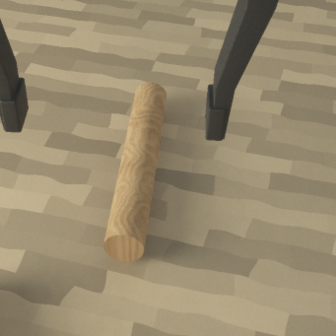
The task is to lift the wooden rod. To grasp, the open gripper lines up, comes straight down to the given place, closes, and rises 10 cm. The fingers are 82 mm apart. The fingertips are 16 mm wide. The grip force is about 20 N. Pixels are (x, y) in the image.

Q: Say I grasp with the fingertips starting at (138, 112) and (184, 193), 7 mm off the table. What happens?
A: A finger hits the wooden rod on the way in.
